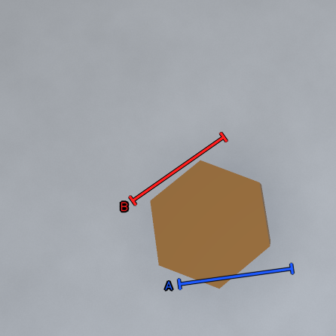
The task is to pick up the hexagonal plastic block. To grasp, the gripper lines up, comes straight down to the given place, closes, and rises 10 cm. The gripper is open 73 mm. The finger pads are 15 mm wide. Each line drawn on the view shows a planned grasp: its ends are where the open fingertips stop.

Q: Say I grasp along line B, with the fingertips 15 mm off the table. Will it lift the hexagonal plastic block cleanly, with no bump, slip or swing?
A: No.
